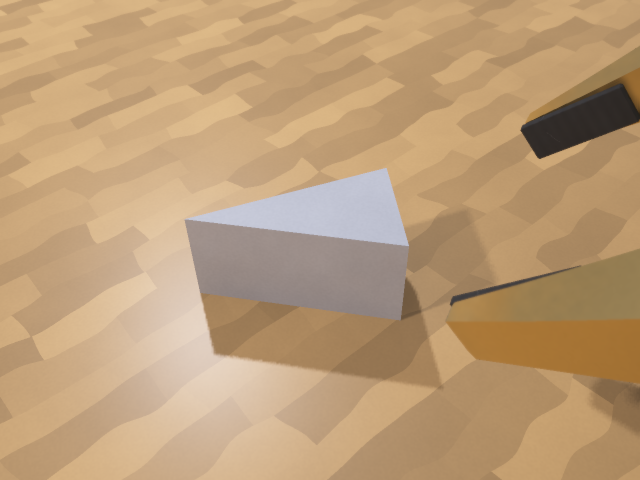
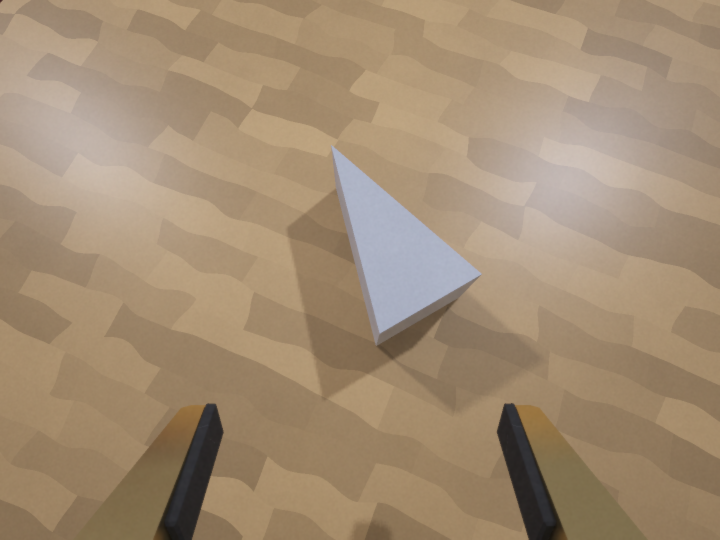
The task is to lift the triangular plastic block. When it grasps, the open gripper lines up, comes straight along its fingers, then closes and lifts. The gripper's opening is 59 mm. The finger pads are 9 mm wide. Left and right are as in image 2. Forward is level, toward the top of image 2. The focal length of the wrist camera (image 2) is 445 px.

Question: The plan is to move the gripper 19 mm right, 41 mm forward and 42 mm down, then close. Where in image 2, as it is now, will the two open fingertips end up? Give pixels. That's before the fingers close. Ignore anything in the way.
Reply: (329, 280) and (509, 280)

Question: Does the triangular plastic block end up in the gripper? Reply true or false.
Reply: true

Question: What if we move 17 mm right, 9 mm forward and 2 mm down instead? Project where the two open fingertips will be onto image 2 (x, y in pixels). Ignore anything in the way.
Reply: (302, 374) and (569, 374)

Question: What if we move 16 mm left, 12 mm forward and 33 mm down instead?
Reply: (203, 370) and (406, 370)

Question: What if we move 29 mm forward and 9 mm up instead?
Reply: (220, 275) and (500, 274)

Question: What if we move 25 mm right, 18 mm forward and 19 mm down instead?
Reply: (344, 344) and (566, 344)
